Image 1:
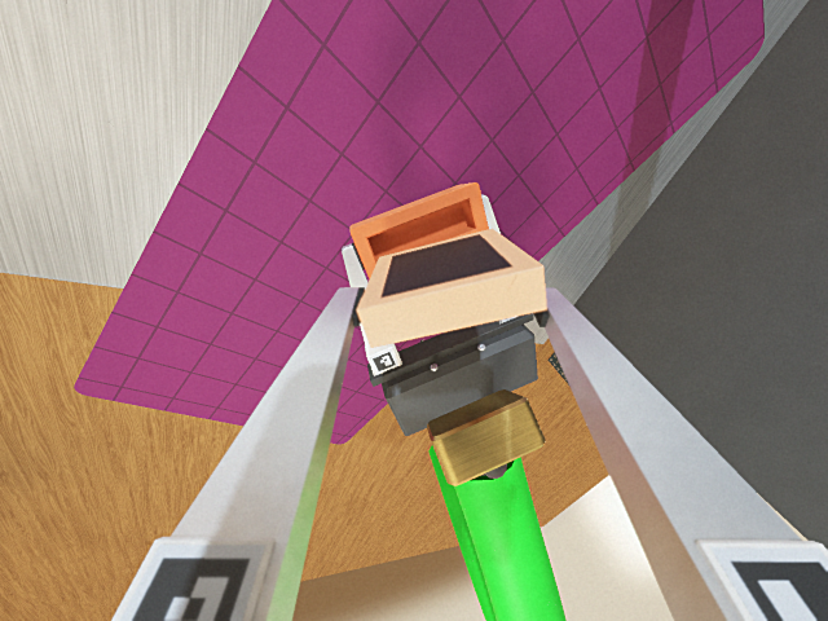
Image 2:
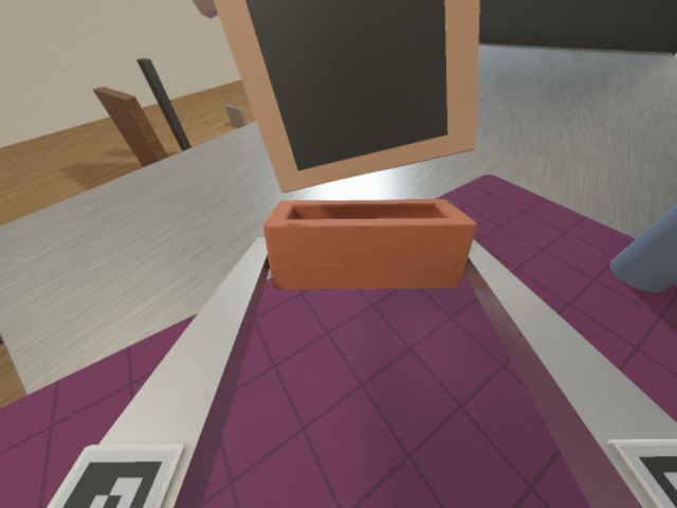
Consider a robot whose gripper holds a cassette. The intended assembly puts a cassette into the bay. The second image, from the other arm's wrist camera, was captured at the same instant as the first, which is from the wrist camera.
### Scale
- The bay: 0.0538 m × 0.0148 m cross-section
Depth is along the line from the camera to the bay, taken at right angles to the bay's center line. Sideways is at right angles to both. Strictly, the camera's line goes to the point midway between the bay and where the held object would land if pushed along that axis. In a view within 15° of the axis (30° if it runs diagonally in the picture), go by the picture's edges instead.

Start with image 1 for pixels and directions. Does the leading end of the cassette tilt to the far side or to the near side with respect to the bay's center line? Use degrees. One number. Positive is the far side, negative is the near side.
9
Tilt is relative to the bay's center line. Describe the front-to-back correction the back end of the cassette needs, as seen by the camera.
Leaning away from the camera
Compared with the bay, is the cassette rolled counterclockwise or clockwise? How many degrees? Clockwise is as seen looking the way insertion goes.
clockwise, 4 degrees
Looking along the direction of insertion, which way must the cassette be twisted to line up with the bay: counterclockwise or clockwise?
counterclockwise
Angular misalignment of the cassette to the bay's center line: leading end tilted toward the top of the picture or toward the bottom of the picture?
up
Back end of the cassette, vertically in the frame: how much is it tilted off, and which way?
10°, down
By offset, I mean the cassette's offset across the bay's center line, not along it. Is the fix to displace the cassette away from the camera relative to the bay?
No
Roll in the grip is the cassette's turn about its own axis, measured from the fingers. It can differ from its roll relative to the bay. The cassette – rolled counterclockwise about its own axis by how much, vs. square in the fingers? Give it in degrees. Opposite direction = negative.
14
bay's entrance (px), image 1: (423, 233)
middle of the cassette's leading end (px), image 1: (437, 256)
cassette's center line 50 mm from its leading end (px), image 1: (448, 297)
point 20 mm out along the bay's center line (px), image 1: (434, 237)
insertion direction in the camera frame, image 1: [-0.20, -0.33, 0.92]
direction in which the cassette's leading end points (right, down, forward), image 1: [0.01, -0.41, 0.91]
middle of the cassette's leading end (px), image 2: (371, 168)
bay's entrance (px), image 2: (366, 210)
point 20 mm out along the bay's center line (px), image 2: (368, 150)
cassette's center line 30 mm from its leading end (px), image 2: (349, 38)
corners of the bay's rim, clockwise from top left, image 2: (293, 205), (434, 203), (449, 217), (286, 218)
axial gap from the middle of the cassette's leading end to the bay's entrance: 16.1 mm
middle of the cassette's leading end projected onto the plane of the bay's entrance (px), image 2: (368, 220)
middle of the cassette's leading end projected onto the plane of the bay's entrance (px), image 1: (429, 251)
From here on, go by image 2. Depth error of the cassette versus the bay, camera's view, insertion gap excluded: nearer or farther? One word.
nearer
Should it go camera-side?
No.
